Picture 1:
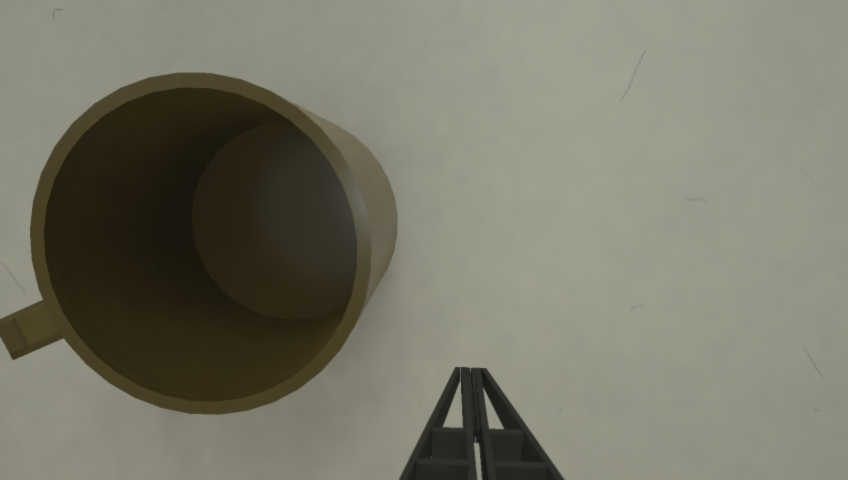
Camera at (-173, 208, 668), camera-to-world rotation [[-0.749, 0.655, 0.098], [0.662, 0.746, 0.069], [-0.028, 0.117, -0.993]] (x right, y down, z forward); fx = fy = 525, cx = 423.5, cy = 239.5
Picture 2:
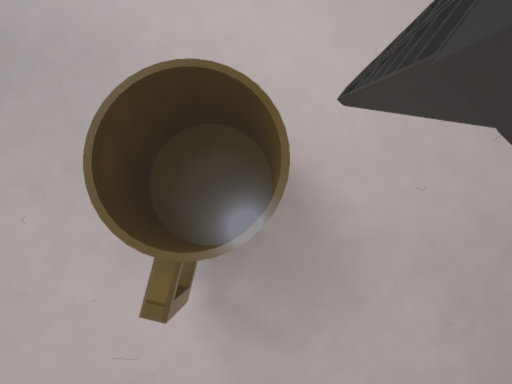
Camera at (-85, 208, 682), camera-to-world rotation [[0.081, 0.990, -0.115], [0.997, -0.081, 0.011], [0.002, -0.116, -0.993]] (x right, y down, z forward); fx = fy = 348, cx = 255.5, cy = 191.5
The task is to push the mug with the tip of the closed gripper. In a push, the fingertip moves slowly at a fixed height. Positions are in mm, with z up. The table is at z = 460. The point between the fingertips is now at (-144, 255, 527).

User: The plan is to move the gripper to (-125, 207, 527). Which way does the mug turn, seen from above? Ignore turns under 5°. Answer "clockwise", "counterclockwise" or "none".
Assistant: none

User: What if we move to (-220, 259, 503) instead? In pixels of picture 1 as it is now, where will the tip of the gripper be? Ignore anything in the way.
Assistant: (660, 199)

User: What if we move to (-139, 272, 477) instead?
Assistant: (483, 365)

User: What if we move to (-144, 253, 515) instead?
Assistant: (464, 355)

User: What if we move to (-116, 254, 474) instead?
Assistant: (404, 367)

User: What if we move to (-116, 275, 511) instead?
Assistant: (441, 458)

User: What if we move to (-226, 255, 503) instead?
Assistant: (667, 177)

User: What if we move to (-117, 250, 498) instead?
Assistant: (394, 383)
